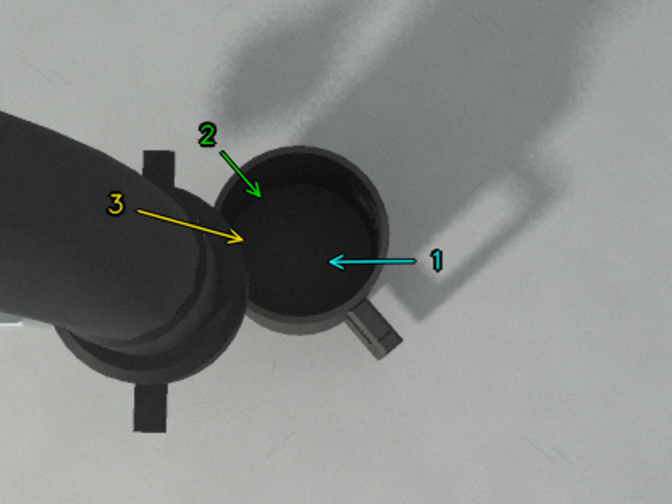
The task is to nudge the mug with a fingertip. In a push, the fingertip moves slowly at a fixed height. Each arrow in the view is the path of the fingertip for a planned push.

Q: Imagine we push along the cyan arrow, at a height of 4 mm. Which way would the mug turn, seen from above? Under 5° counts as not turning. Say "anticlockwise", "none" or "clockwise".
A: none
